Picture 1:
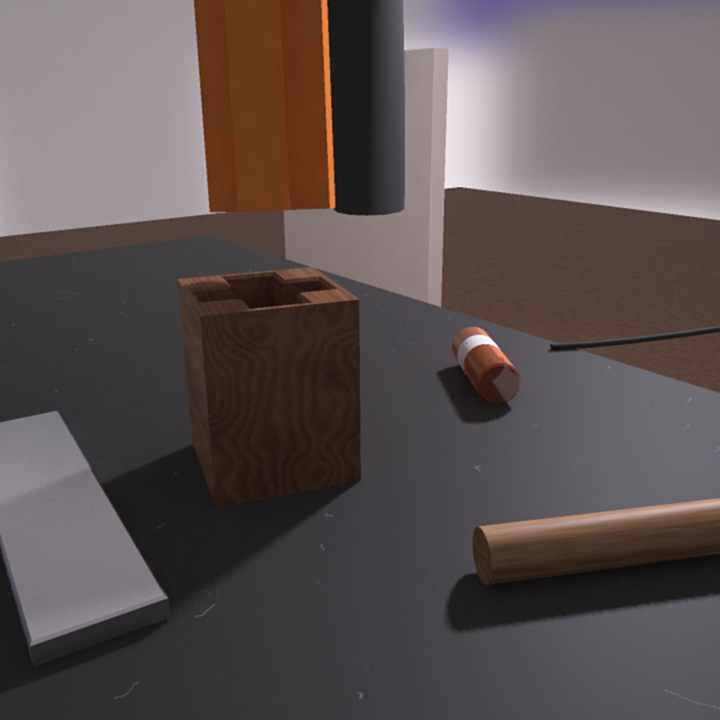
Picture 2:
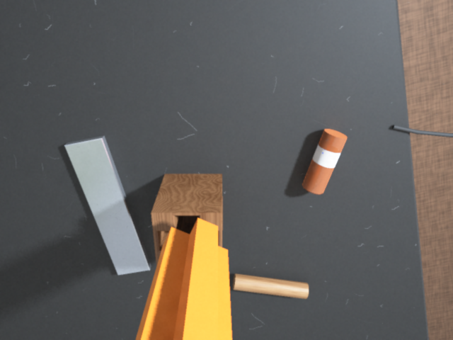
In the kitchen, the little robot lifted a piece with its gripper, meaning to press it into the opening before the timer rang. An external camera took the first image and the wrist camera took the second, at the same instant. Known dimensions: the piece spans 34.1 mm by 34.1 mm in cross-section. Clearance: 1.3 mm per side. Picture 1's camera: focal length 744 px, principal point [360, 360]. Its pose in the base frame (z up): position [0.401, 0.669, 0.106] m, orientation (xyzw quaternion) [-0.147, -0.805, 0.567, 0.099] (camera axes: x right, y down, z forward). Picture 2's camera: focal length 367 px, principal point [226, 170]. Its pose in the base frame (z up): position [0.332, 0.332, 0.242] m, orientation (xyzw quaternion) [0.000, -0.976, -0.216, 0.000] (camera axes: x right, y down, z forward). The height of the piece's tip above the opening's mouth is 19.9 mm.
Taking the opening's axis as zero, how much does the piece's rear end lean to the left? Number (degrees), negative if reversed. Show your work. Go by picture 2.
Leading end at [195, 247]
50 mm back along its center line: [188, 305]
If it were straight, that would be at [186, 317]
The difference has a component of 0.1 px to the right
At about 2.32 px/mm, that's 0.1 / 2.32 = 0.0 mm
Its rear end leans asin(0.0 / 50) = 0° that way
Final answer: 0
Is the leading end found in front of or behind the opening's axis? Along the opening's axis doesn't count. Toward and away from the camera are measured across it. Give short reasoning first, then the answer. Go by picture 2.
Picture 2: leading end at [195, 247], opening at [187, 241]
Picture 1: leading end at [273, 210], opening at [263, 288]
Let g be the gap along the axis, d the offset away from picture 2's camera, and s the offset to the right in picture 2
s ≈ 4.9 mm
In picture 2 it looks 2.4 mm out along the axis: 0.59 g + 0.8 d - 0.01 s = 2.4
In picture 1 it looks 22.3 mm out along the axis: 0.97 g - 0.24 d + 0.02 s = 22.3
Solving: g = 20.0 mm, d = -11.7 mm
Final answer: In front
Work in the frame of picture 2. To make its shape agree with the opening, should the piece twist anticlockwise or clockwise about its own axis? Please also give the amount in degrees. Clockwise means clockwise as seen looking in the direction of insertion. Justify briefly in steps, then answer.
Across its leading end, its midline runs from [167, 236] to [223, 258]
Matched to the opening, that would run from [164, 247] to [226, 247]
So it's rolled about 25° clockwise
Final answer: 25° anticlockwise
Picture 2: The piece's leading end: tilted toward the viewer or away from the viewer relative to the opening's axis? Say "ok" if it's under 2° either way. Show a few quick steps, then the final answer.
Leading end at [195, 247]
50 mm back along its center line: [188, 305]
If it were straight, that would be at [186, 317]
The difference has a component of 11.3 px toward the viewer
At about 1.72 px/mm, that's 11.3 / 1.72 = 6.6 mm
Its rear end leans asin(6.6 / 50) = 8° that way, so its leading end points away from the viewer
Final answer: Away
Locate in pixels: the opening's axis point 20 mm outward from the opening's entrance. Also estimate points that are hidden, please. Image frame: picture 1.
[259, 216]
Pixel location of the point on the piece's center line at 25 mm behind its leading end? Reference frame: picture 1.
[268, 119]
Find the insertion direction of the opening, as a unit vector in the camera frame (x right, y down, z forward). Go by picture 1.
[0.01, 0.94, 0.34]
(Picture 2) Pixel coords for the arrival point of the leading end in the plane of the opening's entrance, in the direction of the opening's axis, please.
[198, 227]
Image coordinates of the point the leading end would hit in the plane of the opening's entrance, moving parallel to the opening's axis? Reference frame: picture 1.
[276, 278]
